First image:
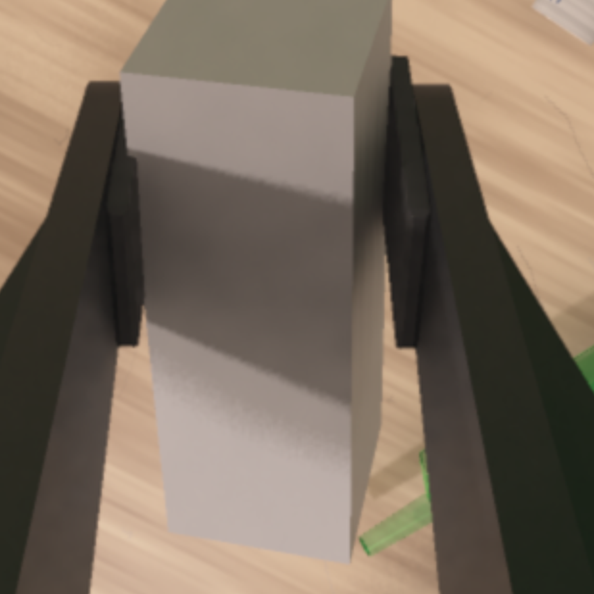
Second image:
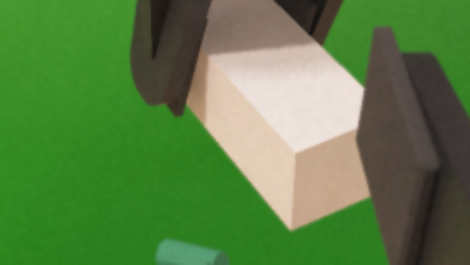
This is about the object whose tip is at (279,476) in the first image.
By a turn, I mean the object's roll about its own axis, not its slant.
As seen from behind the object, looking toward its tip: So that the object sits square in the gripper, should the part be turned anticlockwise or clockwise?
Anticlockwise
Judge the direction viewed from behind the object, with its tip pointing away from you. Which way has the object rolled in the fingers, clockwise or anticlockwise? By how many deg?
Clockwise, 13.4°
